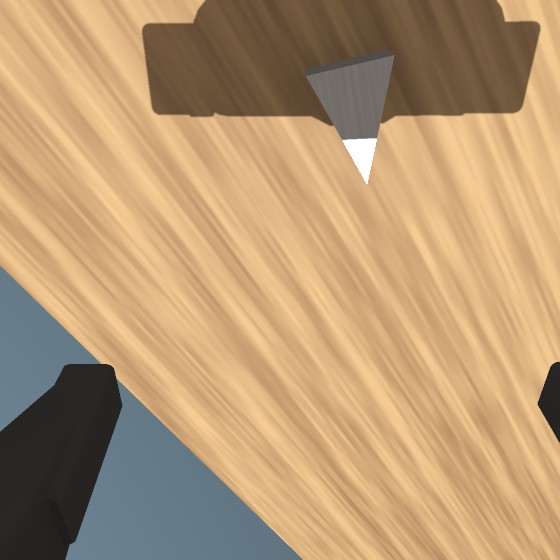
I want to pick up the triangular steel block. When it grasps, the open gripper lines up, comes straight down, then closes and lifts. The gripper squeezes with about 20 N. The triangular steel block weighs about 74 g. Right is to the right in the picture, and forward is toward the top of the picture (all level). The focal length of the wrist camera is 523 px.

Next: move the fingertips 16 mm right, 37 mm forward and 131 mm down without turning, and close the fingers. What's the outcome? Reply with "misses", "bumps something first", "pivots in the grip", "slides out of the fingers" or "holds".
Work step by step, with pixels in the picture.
Open fingertips: [236, 67] and [461, 66]
Their height above the table: 4 mm
Way in: clear.
The fingers overlap it by 9 mm from their tips.
Width at the pads: 30 mm
Once gripped, the pads press on it head-on.
Weight: about 74 g
Center of mass: [354, 104], 13 mm horizontally from the middle of where it's gripped
The pads can hold that.
Answer: holds
